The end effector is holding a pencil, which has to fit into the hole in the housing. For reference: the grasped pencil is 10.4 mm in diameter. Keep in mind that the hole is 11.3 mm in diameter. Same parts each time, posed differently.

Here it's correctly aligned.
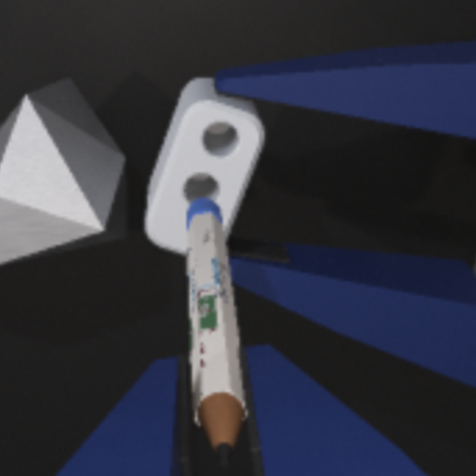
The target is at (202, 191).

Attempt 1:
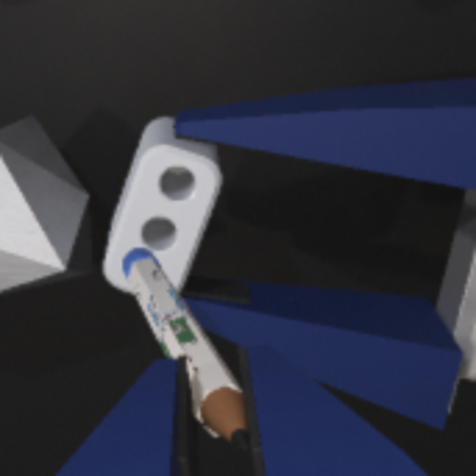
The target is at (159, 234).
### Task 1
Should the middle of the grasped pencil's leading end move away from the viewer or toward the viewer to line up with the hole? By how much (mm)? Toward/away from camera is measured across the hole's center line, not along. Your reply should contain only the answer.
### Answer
Toward, 1 mm
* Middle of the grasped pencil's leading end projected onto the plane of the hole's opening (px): (141, 237)

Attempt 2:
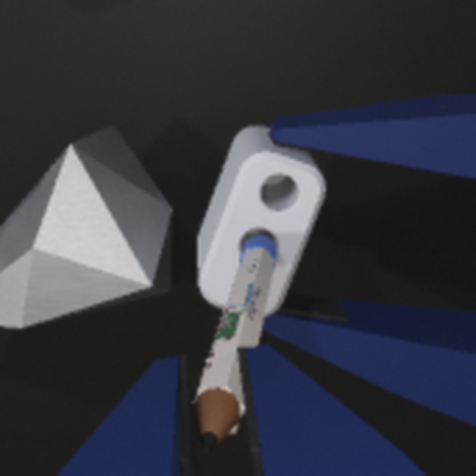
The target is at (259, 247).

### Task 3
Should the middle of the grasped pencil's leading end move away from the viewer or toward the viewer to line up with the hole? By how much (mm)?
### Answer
0 mm
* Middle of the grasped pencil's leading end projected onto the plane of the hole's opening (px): (259, 247)

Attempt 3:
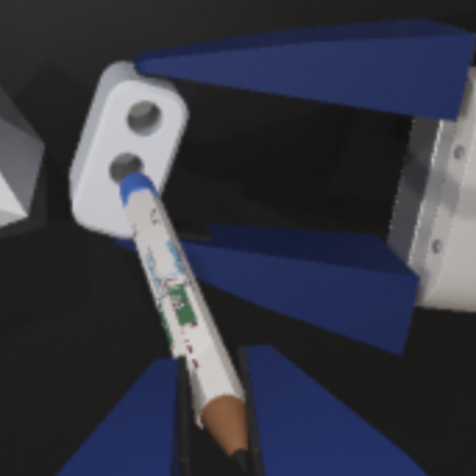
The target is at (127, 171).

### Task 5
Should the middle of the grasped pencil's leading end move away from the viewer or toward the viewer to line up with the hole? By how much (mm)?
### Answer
Away, 2 mm
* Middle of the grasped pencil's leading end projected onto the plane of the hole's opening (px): (128, 163)

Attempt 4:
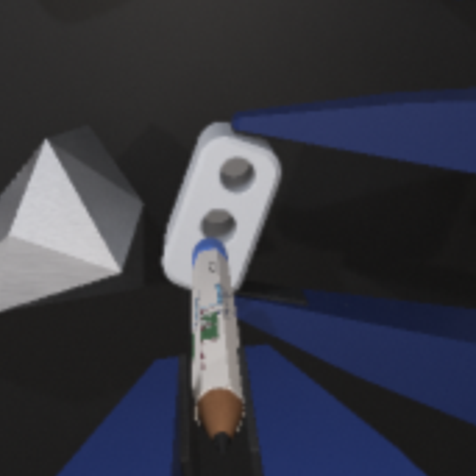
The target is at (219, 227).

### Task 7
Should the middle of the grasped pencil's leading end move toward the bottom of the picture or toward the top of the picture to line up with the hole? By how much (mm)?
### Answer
Up, 3 mm
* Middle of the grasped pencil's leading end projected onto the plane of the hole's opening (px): (208, 236)

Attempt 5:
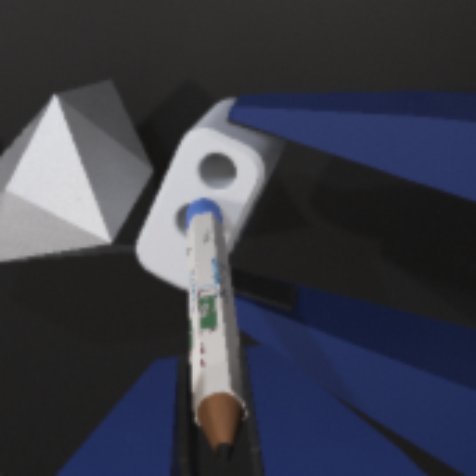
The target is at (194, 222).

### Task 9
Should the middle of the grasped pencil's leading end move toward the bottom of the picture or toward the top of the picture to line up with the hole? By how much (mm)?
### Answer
Down, 4 mm
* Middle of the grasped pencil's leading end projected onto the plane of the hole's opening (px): (204, 212)

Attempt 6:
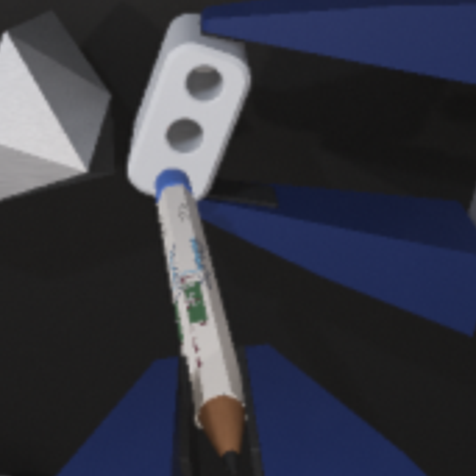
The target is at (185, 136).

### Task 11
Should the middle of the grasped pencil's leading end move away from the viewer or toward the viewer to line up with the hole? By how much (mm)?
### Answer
Toward, 8 mm
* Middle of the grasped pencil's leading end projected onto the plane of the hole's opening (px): (173, 161)
